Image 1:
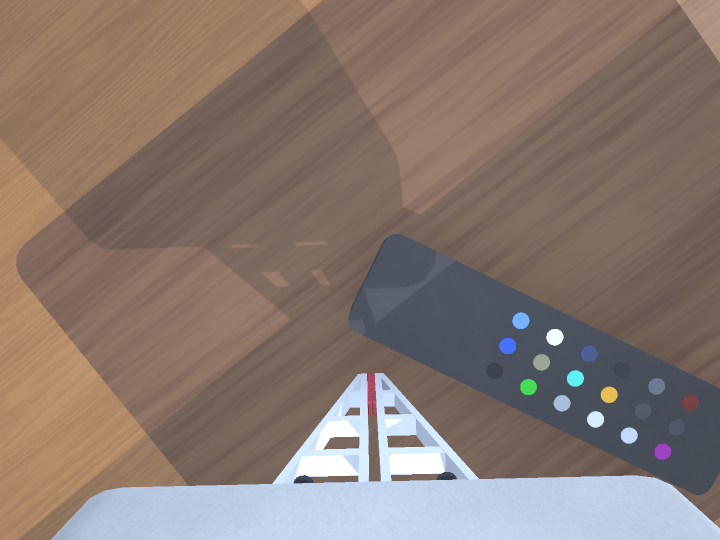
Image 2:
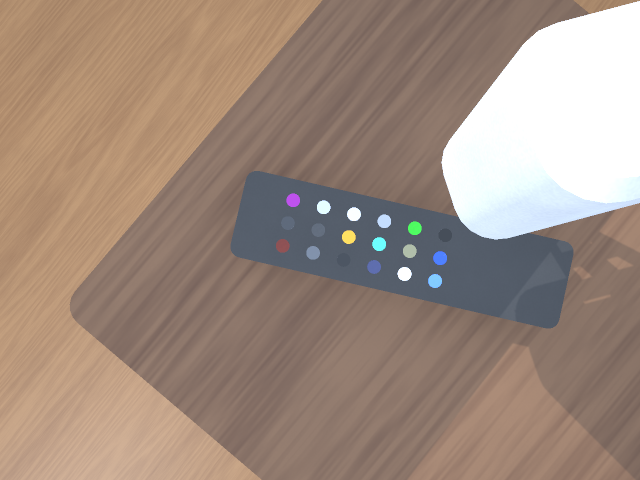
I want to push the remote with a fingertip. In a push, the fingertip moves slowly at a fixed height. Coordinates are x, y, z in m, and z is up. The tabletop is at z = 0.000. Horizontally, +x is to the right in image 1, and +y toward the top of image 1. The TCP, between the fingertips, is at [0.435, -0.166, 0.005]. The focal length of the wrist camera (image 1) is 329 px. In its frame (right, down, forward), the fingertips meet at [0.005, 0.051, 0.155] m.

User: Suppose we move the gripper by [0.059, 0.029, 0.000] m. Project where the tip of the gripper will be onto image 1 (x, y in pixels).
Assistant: [498, 317]

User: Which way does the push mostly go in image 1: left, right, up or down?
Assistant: right

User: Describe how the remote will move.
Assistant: It slides, and turns clockwise by about 20° (seen from above).

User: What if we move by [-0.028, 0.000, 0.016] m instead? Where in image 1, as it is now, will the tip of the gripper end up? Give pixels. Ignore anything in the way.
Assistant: [305, 393]

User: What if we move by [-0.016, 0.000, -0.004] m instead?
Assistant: [338, 375]
